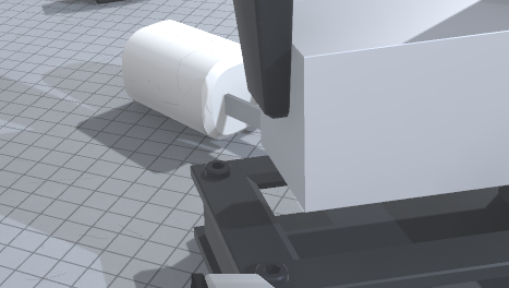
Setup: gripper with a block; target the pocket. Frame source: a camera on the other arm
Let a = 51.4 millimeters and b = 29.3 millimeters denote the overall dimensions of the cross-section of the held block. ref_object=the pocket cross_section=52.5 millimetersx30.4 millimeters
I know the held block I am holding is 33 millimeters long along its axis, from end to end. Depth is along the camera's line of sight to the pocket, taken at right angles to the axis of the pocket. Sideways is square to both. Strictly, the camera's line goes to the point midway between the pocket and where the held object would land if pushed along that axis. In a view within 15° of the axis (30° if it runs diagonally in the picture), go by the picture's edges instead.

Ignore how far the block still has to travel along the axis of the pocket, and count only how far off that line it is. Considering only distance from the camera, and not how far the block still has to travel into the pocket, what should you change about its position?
Move it farther from the camera
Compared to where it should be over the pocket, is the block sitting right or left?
right
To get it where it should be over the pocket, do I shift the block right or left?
left
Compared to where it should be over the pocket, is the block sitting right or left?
right
